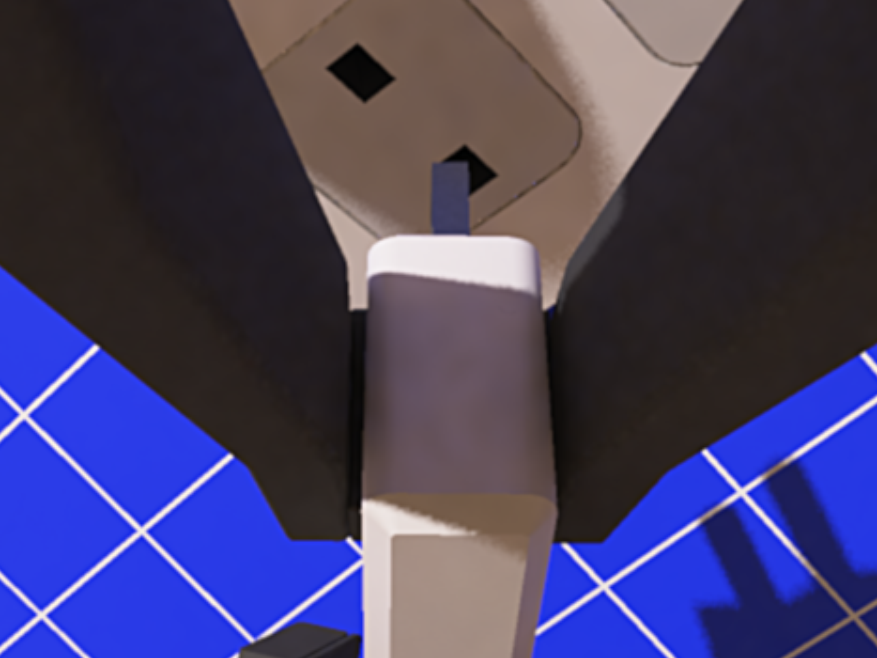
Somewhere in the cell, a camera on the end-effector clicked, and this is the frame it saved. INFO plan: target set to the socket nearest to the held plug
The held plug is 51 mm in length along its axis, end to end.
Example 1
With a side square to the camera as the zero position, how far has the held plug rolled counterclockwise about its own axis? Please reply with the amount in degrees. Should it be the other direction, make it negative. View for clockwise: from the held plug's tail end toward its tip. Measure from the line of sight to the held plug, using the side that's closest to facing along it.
-3

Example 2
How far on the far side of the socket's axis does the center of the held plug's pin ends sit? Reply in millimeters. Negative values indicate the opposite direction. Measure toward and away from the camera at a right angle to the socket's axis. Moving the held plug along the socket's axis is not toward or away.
0

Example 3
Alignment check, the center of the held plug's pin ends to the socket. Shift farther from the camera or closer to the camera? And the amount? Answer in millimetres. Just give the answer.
0 mm

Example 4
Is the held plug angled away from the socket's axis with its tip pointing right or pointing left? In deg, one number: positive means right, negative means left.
10

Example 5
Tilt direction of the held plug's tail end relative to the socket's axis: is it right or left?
left

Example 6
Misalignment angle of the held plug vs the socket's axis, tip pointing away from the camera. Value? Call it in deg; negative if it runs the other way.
-4

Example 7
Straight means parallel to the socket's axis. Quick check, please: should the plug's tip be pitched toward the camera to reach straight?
No

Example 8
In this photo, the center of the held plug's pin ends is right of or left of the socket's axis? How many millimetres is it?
0 mm

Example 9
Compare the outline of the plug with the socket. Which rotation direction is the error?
Clockwise

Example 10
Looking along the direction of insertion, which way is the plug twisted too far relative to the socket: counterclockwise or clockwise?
clockwise

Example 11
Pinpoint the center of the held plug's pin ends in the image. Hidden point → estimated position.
[445, 246]

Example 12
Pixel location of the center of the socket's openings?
[415, 124]

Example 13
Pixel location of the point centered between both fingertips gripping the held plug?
[446, 446]

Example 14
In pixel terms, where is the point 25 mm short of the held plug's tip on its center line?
[448, 417]

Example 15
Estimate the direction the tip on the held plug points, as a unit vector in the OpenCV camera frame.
[0.00, -0.80, 0.60]

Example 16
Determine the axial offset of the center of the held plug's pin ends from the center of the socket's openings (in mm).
23

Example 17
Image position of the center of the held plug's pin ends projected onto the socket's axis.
[445, 244]

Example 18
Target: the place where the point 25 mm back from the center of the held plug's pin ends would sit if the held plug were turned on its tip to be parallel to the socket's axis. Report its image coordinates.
[484, 401]

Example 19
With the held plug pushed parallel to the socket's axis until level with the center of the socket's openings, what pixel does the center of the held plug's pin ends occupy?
[415, 126]
